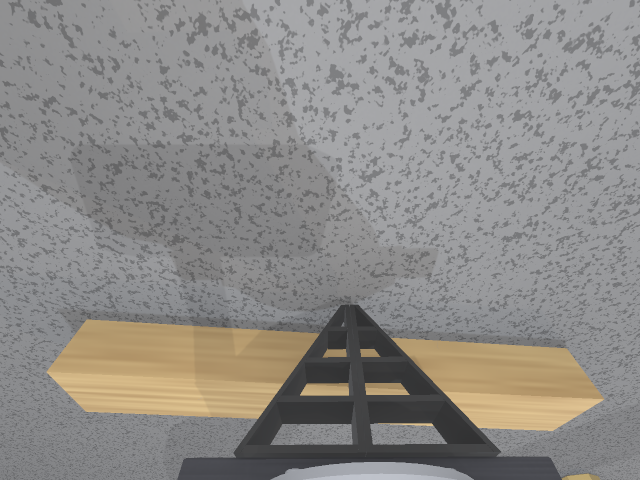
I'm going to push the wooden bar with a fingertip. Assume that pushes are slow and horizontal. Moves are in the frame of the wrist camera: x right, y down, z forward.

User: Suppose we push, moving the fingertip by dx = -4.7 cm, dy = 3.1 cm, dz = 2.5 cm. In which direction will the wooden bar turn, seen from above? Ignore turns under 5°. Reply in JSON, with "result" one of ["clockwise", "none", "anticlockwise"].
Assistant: {"result": "anticlockwise"}
